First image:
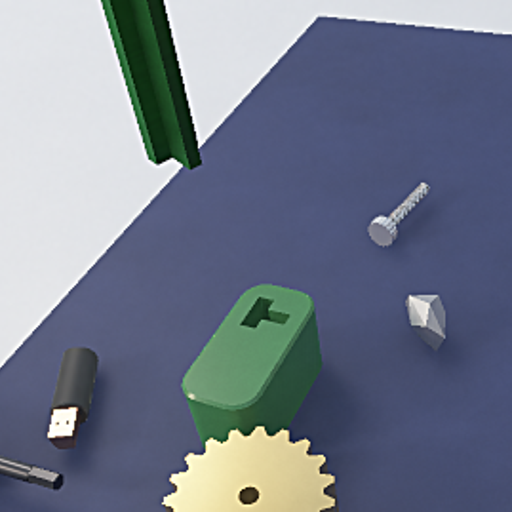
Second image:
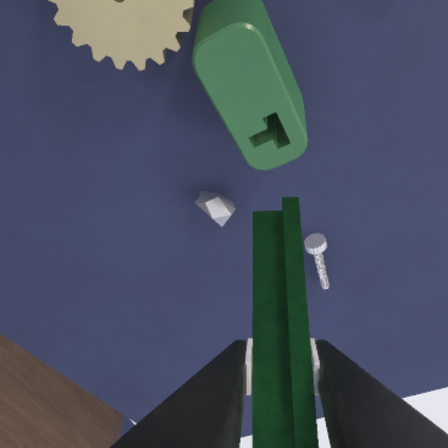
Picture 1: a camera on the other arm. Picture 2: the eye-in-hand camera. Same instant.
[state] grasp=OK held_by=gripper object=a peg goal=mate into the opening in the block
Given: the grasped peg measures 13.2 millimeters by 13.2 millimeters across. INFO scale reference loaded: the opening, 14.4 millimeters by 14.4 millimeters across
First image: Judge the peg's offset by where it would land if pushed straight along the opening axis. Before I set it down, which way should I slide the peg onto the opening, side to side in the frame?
Right
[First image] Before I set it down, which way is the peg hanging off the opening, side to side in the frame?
Left
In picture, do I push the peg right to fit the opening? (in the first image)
Yes
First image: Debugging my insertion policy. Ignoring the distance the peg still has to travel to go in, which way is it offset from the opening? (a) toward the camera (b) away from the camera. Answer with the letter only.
a
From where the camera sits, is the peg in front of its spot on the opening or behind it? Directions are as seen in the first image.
in front
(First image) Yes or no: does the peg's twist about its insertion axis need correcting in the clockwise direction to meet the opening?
No
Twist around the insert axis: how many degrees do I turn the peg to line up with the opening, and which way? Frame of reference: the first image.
26°, counterclockwise
